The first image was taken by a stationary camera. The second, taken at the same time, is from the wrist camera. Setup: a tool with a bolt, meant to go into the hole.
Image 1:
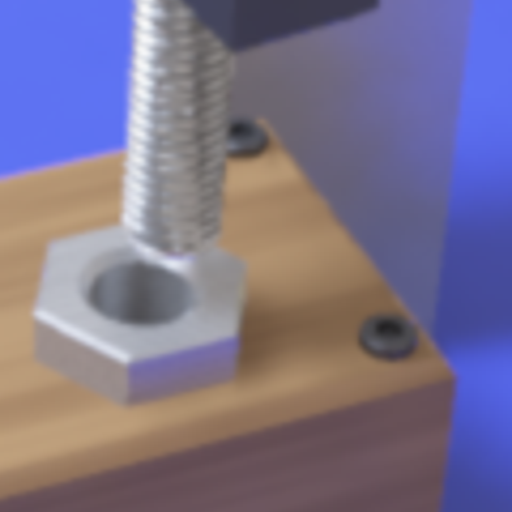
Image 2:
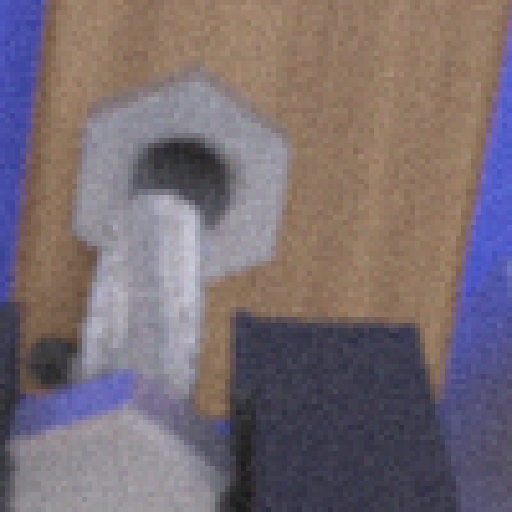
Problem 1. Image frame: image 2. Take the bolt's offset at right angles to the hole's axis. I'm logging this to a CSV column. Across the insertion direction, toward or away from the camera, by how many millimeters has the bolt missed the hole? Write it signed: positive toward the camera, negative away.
-2.2

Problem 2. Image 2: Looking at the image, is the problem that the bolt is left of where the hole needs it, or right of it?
It's left of it.

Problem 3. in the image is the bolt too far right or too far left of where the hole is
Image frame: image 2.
too far left
